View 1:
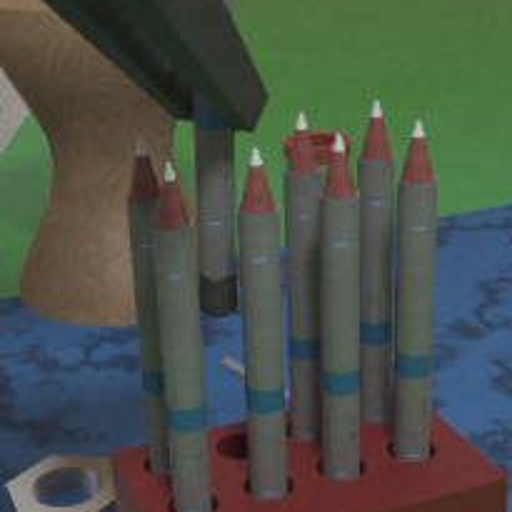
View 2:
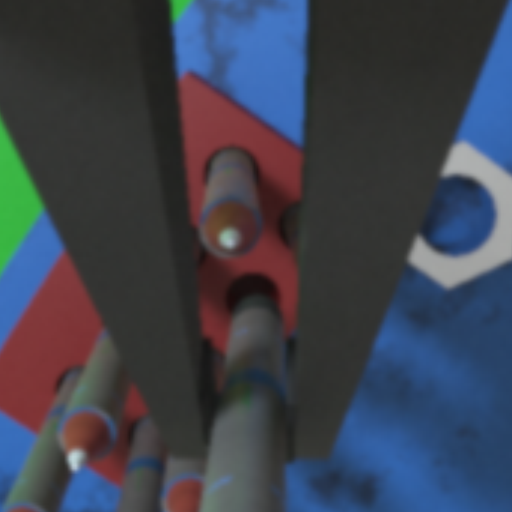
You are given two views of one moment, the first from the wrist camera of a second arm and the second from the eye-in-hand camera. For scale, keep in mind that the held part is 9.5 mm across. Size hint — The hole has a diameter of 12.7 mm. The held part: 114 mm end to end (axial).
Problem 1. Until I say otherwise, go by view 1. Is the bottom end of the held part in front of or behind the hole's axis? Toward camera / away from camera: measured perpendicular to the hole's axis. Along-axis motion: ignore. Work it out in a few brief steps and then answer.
View 1: leading end at [217, 311], hole at [239, 446]
View 2: leading end at [258, 319], hole at [253, 299]
Let g be the gap along the axis, d the offset away from view 1's camera, and s the offset to the right in view 1
s ≈ -3.6 mm
In view 1 it looks 33.6 mm out along the axis: 0.85 g + 0.53 d = 33.6
In view 2 it looks 3.8 mm out along the axis: 0.22 g + 0.84 d + 0.5 s = 3.8
Solving: g = 42.3 mm, d = -4.4 mm
=> in front
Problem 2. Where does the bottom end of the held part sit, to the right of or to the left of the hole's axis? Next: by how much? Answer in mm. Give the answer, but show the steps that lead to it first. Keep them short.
Leading end at [217, 311], hole at [239, 446]
Gap along the axis ≈ 42.9 mm
Pushed straight in, it lands at [226, 456]
Its miss has a component of 13.4 px to the left
Scale that way ≈ 3.74 px/mm
Offset = 13.4 / 3.74 = 3.6 mm
=> left, 3.6 mm
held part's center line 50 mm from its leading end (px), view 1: [214, 118]
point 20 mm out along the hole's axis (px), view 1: [235, 381]
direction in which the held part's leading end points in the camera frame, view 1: [0.03, 0.90, 0.43]
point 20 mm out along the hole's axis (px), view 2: [254, 320]
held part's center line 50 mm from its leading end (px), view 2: [251, 403]
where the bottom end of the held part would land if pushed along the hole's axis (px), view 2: [254, 273]
